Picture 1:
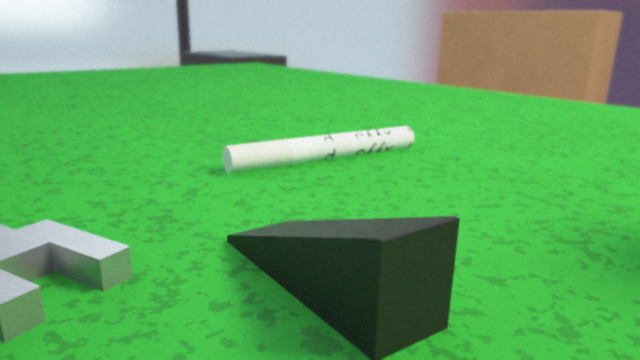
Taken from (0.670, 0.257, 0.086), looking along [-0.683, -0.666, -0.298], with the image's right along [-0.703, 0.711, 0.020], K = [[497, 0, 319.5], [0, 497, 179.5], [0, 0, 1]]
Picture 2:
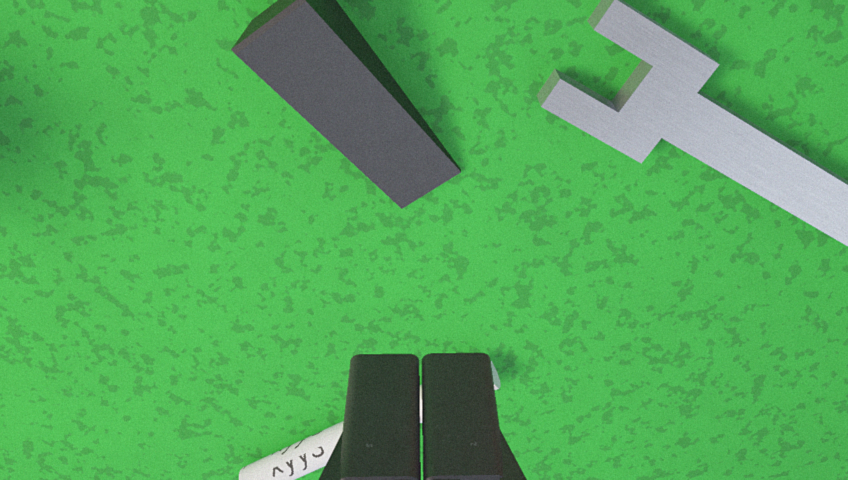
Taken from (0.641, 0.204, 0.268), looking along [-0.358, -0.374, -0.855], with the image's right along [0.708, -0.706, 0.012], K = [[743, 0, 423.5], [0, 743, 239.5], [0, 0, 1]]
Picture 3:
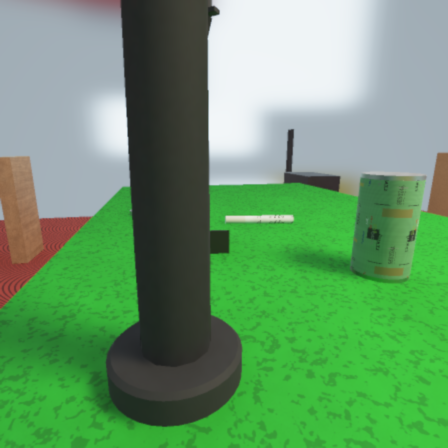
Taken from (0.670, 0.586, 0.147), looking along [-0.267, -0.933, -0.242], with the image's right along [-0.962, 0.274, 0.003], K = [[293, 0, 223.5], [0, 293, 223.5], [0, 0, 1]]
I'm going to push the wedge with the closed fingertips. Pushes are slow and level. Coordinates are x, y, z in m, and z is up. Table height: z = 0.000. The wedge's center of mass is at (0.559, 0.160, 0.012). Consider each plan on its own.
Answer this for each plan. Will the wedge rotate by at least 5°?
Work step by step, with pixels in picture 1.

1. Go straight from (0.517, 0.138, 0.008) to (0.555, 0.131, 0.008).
Center of mass: (343, 261)
Path: (369, 222) to (291, 243)
Looking along the push, its line passes 0.029 m right of the center of mass.
Pushing on the right turns it counterclockwise.
Answer: Yes

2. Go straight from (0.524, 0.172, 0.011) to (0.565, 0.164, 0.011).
Center of mass: (343, 261)
Path: (432, 245) to (340, 275)
Looking along the push, its line passes 0.006 m left of the center of mass.
Pushing on the left turns it clockwise.
Answer: Yes

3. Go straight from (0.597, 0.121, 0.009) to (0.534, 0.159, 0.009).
Center of mass: (343, 261)
Path: (177, 268) to (385, 248)
Looking along the push, its line passes 0.014 m left of the center of mass.
Pushing on the left turns it clockwise.
Answer: Yes

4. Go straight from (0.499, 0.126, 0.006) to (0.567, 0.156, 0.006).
Center of mass: (343, 261)
Path: (375, 208) to (314, 282)
Looking along the push, its line passes 0.008 m right of the center of mass.
Pushing on the right turns it counterclockwise.
Answer: Yes

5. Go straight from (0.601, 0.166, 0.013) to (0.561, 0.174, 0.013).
Center of mass: (343, 261)
Path: (254, 315) to (371, 275)
Looking along the push, its line passes 0.014 m right of the center of mass.
Pushing on the right turns it counterclockwise.
Answer: Yes
